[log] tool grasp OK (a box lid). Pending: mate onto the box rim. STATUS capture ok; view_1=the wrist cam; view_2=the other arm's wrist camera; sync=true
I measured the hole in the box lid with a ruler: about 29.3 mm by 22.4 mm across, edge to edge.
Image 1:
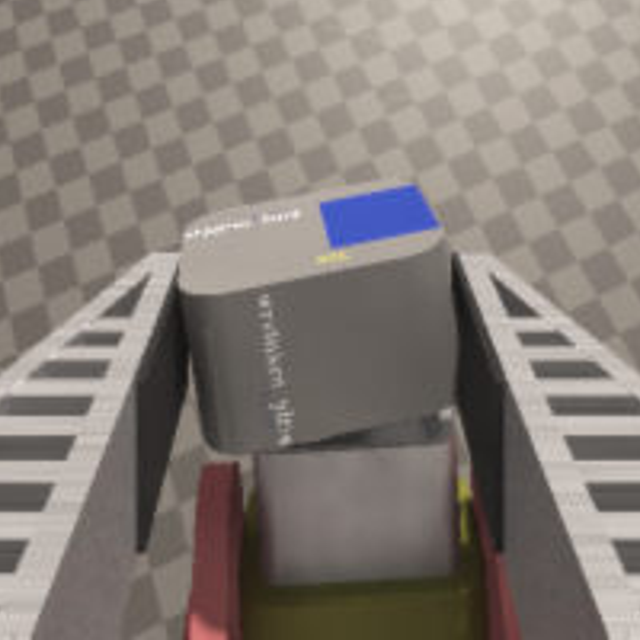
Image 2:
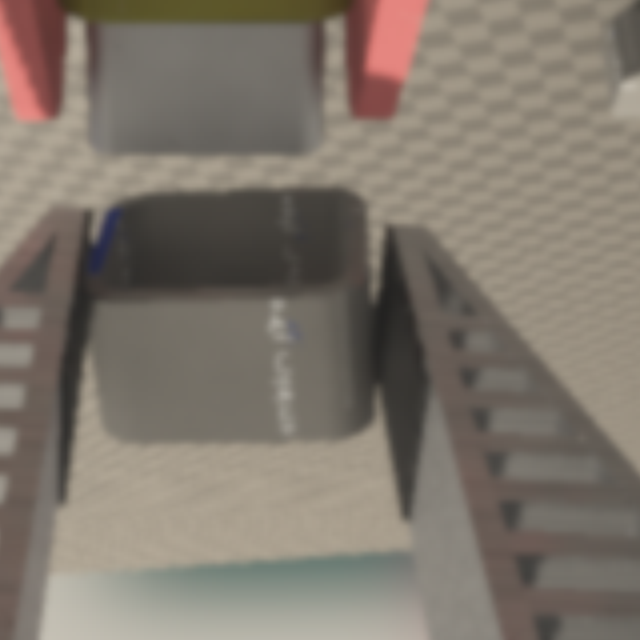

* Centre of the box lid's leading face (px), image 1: (329, 375)
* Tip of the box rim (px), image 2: (205, 116)
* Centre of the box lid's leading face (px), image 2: (228, 239)
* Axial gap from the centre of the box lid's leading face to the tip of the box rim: 10.9 mm
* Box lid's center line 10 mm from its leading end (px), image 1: (317, 302)

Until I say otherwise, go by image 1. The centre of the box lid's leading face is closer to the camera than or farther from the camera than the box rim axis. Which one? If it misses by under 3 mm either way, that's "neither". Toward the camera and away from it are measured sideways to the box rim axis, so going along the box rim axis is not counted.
Closer

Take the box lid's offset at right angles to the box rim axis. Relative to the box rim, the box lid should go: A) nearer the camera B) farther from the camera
B

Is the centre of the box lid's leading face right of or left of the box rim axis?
Left
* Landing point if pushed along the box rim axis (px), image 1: (334, 455)

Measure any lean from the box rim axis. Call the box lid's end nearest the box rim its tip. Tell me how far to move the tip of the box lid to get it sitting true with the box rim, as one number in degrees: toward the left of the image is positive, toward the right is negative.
5°
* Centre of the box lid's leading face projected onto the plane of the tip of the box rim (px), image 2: (228, 158)

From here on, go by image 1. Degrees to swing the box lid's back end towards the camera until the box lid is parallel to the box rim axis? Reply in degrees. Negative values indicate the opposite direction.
-1
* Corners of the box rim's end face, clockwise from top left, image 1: (259, 370), (438, 359), (459, 443), (249, 456)

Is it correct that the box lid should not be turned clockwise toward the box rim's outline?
No
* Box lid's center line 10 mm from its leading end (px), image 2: (235, 309)
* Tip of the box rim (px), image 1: (351, 404)

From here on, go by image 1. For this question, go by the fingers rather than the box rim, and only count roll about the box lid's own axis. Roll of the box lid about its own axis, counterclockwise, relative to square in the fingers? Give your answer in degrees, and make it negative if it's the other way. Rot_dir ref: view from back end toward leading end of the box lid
6
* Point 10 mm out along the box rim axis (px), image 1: (347, 336)
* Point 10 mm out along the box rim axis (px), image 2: (205, 186)

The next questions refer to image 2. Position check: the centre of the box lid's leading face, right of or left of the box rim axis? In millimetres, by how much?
2.9 mm right

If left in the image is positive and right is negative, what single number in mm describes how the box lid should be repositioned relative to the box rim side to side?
+2.9 mm
